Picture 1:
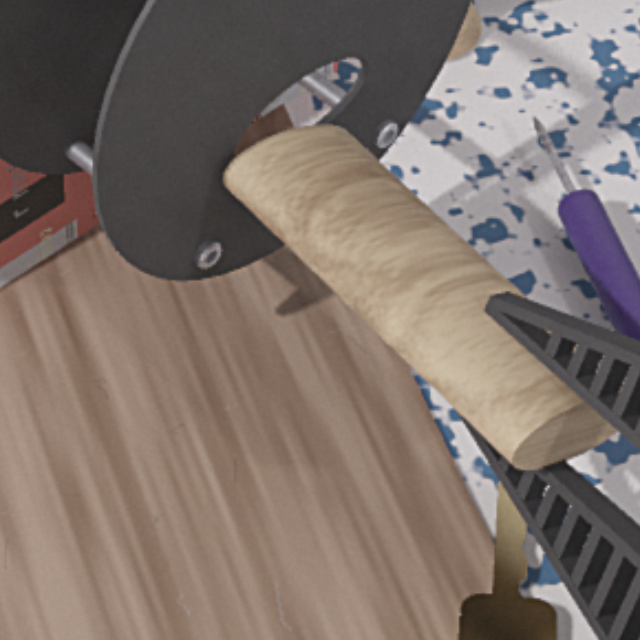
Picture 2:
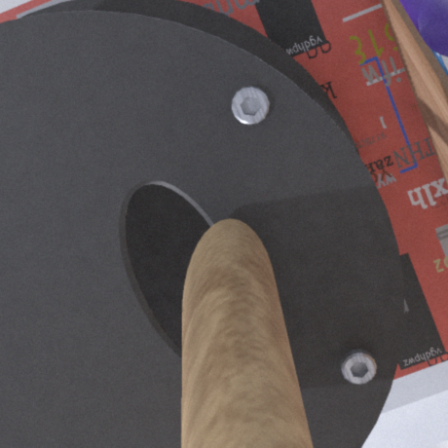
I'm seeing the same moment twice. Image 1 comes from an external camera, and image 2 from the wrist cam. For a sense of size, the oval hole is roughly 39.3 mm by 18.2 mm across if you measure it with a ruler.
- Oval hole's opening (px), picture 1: (302, 111)
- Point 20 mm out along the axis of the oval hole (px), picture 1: (366, 159)
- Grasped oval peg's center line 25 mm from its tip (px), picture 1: (361, 228)
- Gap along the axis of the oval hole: 4.3 mm
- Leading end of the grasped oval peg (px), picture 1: (288, 159)
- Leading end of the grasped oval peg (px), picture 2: (230, 316)

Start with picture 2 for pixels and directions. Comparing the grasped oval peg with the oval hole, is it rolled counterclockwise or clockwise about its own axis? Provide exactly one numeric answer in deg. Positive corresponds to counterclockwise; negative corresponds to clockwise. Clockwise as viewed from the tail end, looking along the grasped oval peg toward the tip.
-22.1

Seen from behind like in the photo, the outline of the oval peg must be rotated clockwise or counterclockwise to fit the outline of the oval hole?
counterclockwise
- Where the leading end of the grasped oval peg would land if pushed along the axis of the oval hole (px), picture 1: (274, 148)
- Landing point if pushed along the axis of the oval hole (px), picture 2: (230, 306)
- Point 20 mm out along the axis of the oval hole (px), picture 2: (175, 326)
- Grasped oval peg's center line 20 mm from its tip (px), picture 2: (236, 375)
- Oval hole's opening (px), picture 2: (185, 279)

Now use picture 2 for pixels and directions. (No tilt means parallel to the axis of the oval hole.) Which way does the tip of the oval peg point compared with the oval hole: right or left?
Left

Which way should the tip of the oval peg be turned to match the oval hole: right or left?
Right

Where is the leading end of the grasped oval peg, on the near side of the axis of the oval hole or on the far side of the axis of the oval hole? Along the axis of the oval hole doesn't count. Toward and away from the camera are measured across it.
Far side

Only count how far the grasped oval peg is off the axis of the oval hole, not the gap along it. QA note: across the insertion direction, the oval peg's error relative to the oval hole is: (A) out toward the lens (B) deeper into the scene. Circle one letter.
B

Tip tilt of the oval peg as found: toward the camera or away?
As found, the tip is tilted 2.8° toward the camera.

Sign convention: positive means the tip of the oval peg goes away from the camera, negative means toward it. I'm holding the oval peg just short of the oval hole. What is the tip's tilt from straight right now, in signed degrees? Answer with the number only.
-2.8
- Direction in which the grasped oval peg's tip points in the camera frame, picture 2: [-0.08, -0.30, 0.95]

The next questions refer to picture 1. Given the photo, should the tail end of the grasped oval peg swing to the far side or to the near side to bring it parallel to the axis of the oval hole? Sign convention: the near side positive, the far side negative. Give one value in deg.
-0.5

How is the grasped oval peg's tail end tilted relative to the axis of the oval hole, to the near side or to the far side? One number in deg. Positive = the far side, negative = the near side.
-0.5
